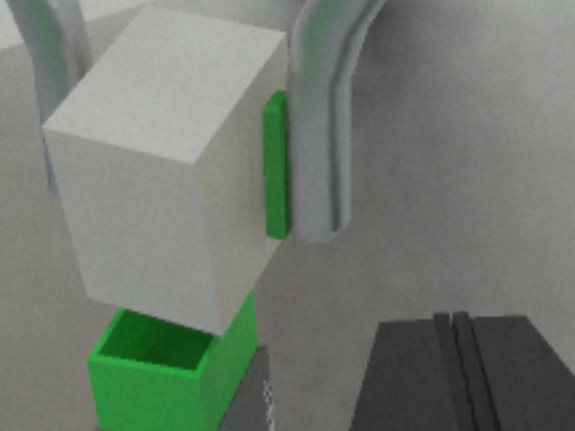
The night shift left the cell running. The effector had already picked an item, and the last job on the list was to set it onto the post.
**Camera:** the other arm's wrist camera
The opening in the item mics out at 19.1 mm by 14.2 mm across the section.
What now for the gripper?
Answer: Tilt the item's back end 2° right and 8° to the far side, pivoting on its leading end. Turn it 7° counterclockwise, as seen from its back end. Shift the item 4 mm left and 2 mm to the near side. Then guide it straight on.
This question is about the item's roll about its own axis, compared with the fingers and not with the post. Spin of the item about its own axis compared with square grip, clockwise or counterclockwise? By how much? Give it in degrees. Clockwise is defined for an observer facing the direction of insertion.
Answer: clockwise, 7°
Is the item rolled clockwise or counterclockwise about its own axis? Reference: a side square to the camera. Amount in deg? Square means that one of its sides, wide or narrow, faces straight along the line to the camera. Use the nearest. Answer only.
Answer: clockwise, 34°
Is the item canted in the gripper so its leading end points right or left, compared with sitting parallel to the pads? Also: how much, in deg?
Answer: left, 1°
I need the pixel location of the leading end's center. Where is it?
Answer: (198, 251)
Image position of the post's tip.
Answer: (171, 317)
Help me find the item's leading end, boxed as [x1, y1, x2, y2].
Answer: [88, 174, 303, 338]
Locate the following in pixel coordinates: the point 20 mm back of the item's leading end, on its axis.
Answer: (174, 115)
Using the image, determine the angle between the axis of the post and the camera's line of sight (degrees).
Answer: 51°
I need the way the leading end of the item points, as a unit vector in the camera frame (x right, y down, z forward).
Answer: [0.07, 0.72, 0.69]
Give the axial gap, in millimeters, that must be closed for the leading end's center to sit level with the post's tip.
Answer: 8 mm
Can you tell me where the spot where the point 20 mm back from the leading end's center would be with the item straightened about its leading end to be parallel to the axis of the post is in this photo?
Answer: (180, 98)
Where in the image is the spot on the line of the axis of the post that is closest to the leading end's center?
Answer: (164, 265)
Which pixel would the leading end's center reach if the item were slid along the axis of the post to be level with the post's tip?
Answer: (205, 303)
